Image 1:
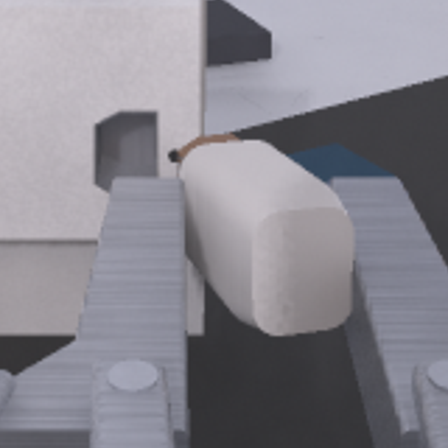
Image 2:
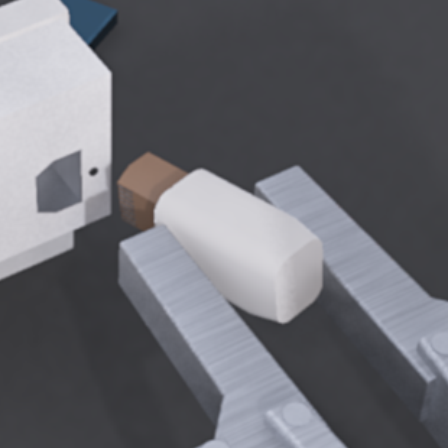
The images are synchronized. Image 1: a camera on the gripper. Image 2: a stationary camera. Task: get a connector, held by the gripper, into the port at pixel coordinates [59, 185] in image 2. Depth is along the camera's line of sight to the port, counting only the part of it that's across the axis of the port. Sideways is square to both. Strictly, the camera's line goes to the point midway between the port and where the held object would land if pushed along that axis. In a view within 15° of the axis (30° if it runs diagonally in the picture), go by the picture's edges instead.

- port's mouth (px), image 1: (126, 155)
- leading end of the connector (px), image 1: (204, 178)
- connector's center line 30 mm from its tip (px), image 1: (275, 244)
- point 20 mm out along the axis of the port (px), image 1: (120, 215)
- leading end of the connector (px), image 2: (134, 189)
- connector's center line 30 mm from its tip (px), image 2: (258, 257)
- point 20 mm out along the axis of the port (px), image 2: (114, 255)
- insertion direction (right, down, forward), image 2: [-0.45, -0.63, 0.64]
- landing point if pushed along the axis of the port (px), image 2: (113, 163)
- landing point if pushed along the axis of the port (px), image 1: (203, 156)
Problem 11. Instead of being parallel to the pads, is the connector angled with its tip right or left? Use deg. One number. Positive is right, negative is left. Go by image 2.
-15
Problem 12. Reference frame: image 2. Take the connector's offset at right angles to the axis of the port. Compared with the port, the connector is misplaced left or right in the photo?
Right
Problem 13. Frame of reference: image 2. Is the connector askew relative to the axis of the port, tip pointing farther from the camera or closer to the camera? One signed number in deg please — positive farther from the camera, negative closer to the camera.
+1
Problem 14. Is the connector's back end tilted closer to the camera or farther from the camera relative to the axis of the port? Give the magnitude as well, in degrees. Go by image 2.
closer, 1 degree
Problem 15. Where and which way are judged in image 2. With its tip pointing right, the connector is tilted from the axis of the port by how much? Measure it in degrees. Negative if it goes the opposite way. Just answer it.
-17
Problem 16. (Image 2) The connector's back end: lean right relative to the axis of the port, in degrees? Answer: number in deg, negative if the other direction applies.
+17
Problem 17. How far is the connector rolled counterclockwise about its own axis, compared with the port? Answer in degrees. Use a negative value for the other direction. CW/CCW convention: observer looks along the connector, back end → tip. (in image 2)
0
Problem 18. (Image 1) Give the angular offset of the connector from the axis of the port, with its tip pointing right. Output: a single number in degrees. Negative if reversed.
-15
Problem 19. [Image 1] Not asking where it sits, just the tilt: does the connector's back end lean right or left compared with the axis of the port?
right
